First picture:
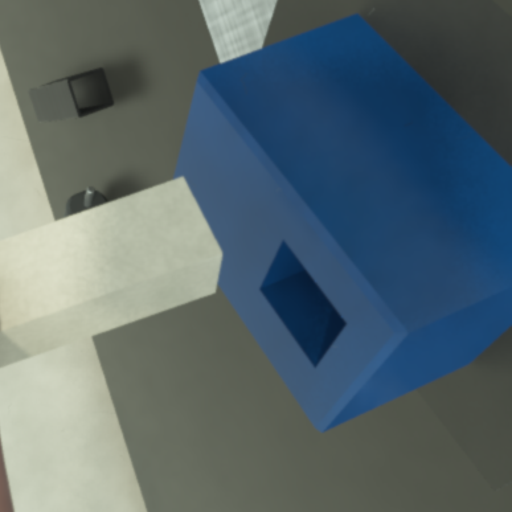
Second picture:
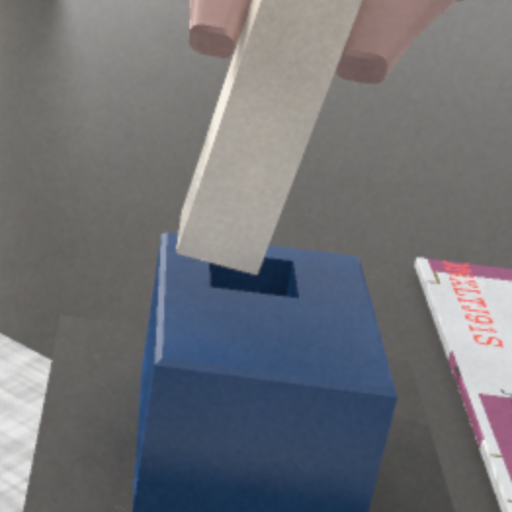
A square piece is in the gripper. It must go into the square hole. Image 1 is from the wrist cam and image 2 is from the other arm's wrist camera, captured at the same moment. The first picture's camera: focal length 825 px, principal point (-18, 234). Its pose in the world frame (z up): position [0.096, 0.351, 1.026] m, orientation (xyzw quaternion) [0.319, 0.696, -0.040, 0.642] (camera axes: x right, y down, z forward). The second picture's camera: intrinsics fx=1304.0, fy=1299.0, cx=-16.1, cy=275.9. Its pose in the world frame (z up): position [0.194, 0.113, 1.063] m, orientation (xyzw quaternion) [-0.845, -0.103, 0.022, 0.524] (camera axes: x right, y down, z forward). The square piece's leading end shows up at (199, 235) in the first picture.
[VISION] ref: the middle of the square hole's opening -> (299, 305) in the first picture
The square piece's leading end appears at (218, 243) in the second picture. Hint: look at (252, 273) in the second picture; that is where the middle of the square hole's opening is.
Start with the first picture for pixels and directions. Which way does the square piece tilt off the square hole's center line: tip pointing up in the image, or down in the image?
down
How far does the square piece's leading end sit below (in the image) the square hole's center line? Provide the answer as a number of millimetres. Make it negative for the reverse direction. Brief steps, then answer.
Tip at (199, 235), square hole at (299, 305)
Gap along the axis ≈ 10.7 mm
Pushed straight in, it lands at (262, 210)
Its miss has a component of 101.8 px up in the image
Scale that way ≈ 6.91 px/mm
Offset = 101.8 / 6.91 = 14.7 mm
Answer: -14.7
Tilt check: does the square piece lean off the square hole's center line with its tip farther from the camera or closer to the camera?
closer
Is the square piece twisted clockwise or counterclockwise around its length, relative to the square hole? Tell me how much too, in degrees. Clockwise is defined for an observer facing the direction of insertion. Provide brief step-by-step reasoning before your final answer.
Across its tip, its midline runs from (181, 199) to (218, 273)
Matched to the square hole, that would run from (181, 200) to (218, 273)
So it's rolled about 2° clockwise
Answer: clockwise, 2°
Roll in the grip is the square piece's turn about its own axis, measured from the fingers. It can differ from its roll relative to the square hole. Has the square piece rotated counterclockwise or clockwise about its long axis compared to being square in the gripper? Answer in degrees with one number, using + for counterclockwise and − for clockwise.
11
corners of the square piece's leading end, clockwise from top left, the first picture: (183, 176), (222, 253), (215, 292), (179, 220)
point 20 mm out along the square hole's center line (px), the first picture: (179, 356)
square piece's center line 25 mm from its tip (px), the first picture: (36, 293)
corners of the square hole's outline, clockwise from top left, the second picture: (208, 250), (293, 260), (299, 298), (210, 287)
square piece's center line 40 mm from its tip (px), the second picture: (299, 15)
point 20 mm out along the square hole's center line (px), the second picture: (272, 166)
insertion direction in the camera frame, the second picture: [-0.07, 0.89, 0.45]
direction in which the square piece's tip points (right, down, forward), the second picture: [-0.19, 0.81, 0.56]
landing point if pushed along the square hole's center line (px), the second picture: (208, 301)
